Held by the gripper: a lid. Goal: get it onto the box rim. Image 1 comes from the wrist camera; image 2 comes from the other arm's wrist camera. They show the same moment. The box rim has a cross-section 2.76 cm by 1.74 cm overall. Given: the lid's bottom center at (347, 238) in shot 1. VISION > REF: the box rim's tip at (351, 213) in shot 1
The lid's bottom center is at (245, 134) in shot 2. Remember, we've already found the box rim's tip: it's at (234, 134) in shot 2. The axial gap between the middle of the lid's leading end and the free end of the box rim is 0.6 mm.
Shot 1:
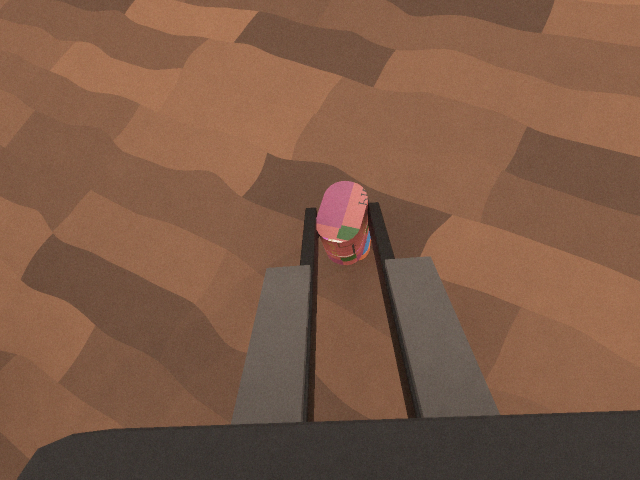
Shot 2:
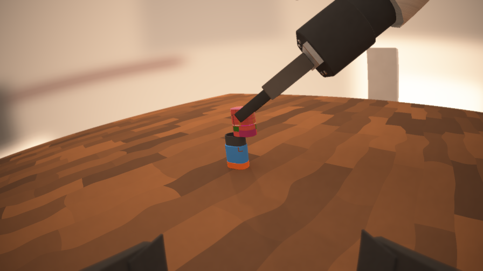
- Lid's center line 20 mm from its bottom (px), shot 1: (344, 223)
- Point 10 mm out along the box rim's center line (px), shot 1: (350, 205)
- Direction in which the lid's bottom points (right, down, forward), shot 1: [0.16, 0.36, 0.92]
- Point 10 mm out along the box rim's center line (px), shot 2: (234, 127)
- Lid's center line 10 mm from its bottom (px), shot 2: (244, 126)
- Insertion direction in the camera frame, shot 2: [0.10, 0.95, 0.29]
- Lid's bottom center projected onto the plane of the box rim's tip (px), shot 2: (245, 135)
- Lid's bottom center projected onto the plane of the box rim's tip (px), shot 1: (347, 238)
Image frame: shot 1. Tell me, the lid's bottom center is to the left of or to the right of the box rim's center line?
Left
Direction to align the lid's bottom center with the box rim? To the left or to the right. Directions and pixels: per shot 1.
Right
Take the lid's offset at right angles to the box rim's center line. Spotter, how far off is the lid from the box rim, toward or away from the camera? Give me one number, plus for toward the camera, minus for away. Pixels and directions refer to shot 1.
+14.4 mm
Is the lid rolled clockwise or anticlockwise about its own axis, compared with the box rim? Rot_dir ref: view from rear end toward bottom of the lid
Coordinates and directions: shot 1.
Clockwise
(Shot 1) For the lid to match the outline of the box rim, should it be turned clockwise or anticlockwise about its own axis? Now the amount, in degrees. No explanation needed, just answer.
2.9° anticlockwise
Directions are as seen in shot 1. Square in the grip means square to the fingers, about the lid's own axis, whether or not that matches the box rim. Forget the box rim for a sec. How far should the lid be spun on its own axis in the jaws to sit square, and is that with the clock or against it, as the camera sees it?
19.6 degrees against the clock
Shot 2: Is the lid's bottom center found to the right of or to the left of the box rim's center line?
Right
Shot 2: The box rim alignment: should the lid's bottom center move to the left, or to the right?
Left
